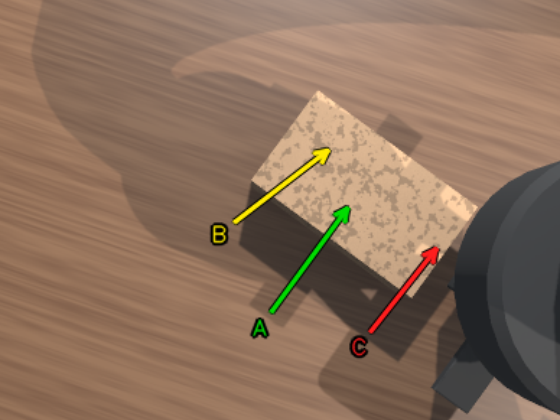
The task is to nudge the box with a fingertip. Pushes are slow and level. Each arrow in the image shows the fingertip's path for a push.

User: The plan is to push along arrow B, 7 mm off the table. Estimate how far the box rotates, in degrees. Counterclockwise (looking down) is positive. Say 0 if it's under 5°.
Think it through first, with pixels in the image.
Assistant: The push goes from (235, 221) to (327, 150).
In the image, it goes mostly right.
The center of mass is at (360, 196).
The push's line passes above the center of mass.
Pushing right, above the center of mass, turns it clockwise.
Answer: -44
